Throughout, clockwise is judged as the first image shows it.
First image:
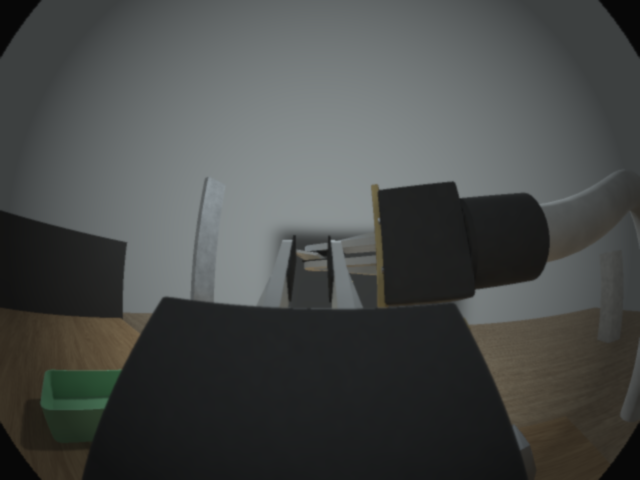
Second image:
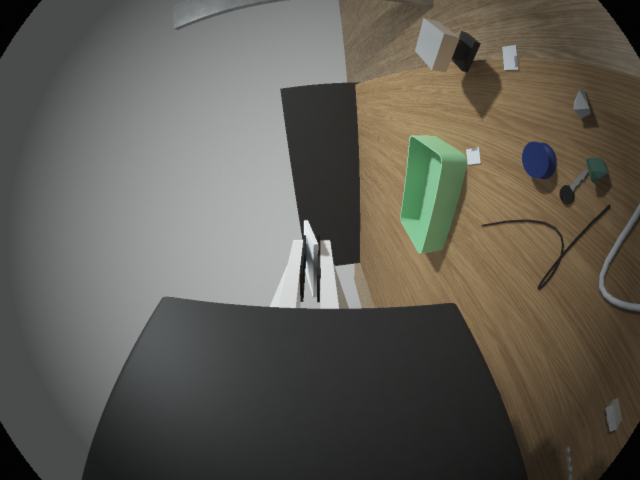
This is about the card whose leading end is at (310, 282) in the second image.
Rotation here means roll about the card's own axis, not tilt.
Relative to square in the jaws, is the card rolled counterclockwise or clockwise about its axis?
clockwise

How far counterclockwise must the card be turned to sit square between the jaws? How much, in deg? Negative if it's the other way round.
13
